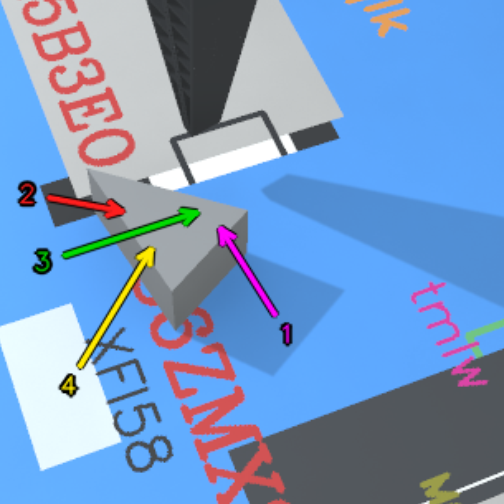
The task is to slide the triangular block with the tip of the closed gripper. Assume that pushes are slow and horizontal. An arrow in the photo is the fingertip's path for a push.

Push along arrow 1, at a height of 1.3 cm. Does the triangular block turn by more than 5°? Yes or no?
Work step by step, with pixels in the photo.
The push goes from (274, 314) to (221, 229).
In the photo, it goes mostly up.
The center of mass is at (170, 243).
The push's line passes right of the center of mass.
Pushing up, right of the center of mass, turns it counterclockwise.
Answer: Yes
